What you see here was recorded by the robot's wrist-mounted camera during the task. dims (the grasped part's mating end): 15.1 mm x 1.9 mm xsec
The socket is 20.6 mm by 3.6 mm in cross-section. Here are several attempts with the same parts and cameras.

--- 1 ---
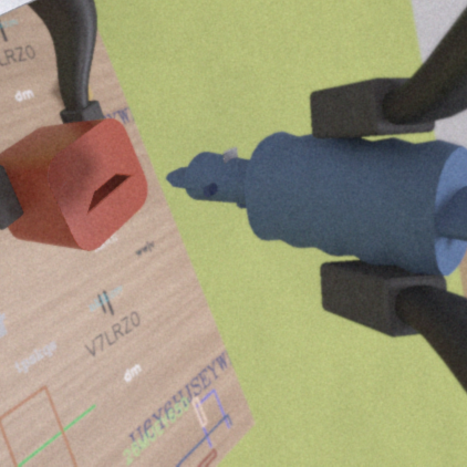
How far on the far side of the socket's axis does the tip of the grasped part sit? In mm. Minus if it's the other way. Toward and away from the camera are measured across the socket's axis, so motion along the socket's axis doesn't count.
1.0

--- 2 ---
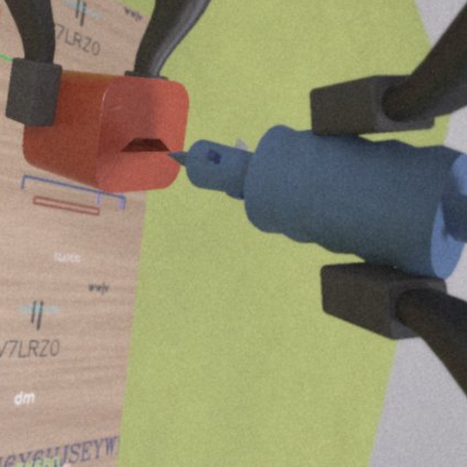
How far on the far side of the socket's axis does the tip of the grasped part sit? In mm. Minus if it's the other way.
1.1

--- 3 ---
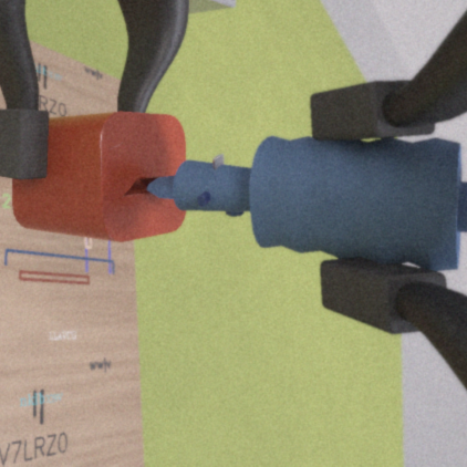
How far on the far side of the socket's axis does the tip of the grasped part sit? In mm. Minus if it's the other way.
0.1

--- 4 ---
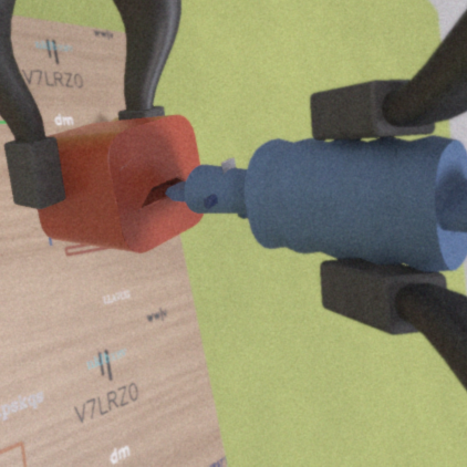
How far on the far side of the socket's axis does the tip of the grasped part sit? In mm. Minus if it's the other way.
2.6

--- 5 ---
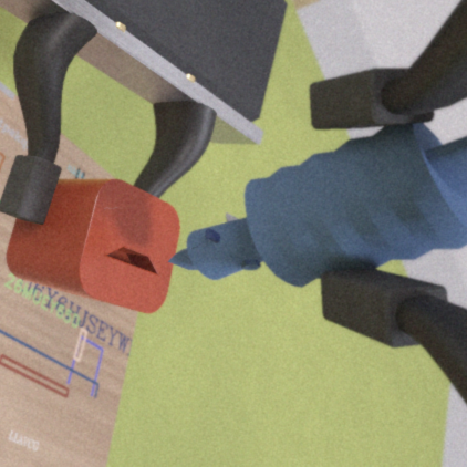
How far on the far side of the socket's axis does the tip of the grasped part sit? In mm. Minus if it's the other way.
2.6

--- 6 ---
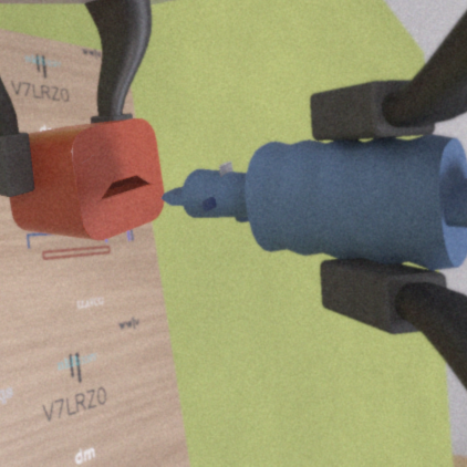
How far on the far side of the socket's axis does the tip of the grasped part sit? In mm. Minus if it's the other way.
-0.9

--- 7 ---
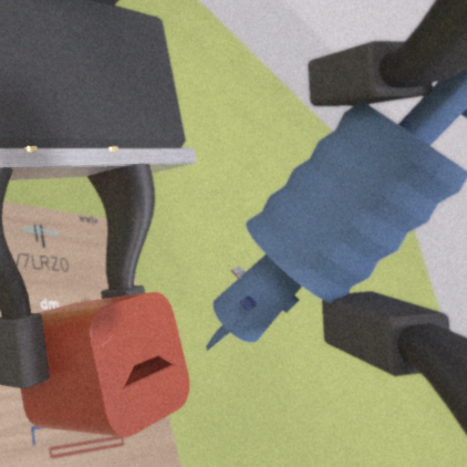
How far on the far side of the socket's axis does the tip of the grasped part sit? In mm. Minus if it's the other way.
-6.5
